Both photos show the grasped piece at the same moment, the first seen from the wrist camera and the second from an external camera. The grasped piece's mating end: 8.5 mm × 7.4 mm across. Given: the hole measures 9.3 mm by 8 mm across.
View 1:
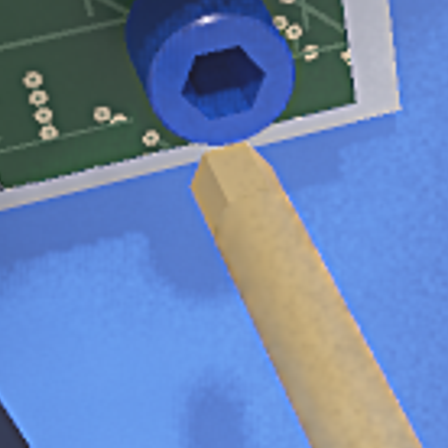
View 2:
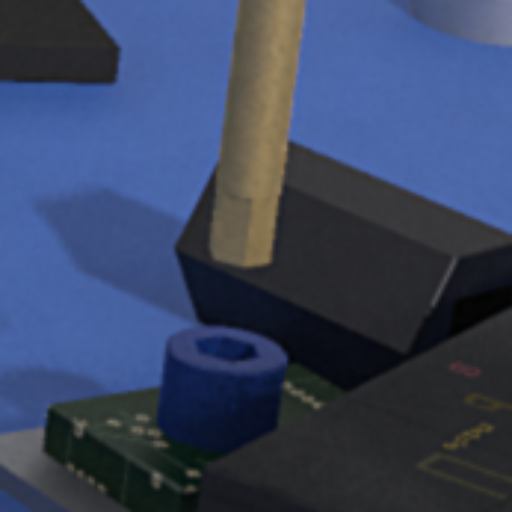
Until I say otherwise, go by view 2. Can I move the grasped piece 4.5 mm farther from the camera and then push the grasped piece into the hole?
No. That move goes the wrong way. Shift the grasped piece 4.5 mm closer to the camera. Then push it straight in.
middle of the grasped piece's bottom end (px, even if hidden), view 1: (229, 173)
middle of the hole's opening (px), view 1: (223, 83)
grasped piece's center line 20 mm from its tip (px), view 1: (286, 287)
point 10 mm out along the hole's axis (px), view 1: (249, 133)
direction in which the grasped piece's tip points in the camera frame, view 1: [-0.42, -0.65, 0.64]
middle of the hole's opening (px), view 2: (226, 348)
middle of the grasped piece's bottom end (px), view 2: (238, 258)
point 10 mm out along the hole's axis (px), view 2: (236, 277)
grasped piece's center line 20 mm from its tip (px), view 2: (257, 115)
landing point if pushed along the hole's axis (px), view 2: (228, 336)
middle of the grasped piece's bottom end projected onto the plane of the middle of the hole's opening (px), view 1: (202, 117)
